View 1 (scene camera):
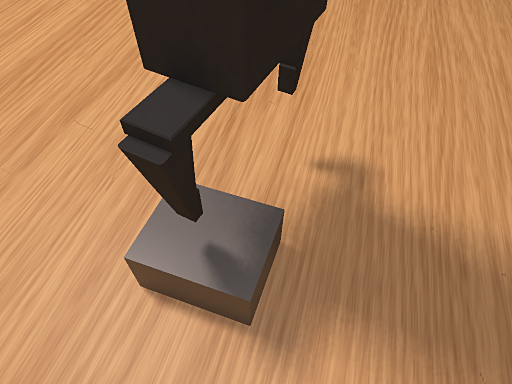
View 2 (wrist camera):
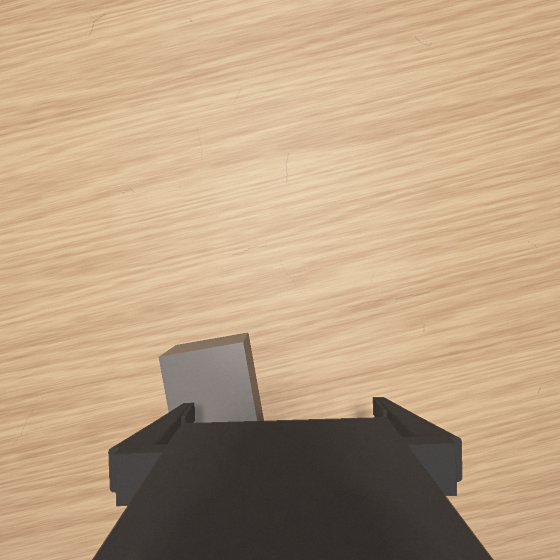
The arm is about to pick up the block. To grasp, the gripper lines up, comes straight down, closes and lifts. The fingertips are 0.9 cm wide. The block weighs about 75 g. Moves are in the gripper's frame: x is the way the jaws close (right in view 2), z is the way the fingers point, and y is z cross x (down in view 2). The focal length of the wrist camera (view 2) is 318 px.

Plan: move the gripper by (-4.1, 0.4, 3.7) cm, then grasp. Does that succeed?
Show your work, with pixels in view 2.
Open fingertips: (144, 393) and (287, 389)
Their height above the table: 1.2 cm
Way in: clear.
The fingers overlap it by 1.8 cm from their tips.
Width at the pads: 4.8 cm
Once gripped, the pads press on it about 10° from head-on.
Weight: about 75 g
Center of mass: (215, 390), 0.1 cm horizontally from the middle of where it's gripped
The pads can hold that.
Answer: Yes

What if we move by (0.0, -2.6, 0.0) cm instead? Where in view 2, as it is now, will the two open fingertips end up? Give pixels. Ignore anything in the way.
(193, 358) and (371, 352)

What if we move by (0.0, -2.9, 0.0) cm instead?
(193, 352) and (371, 346)

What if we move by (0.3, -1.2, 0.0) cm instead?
(200, 387) and (378, 382)

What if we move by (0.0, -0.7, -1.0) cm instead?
(188, 406) and (378, 401)
